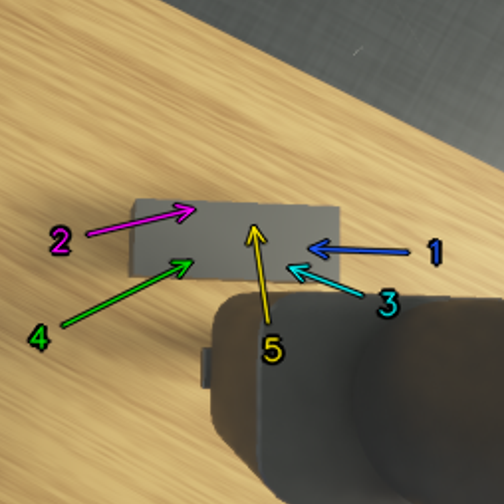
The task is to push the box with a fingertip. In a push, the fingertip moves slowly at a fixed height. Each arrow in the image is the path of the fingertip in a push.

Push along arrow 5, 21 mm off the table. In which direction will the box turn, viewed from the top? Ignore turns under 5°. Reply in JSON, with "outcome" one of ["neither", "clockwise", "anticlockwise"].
{"outcome": "anticlockwise"}
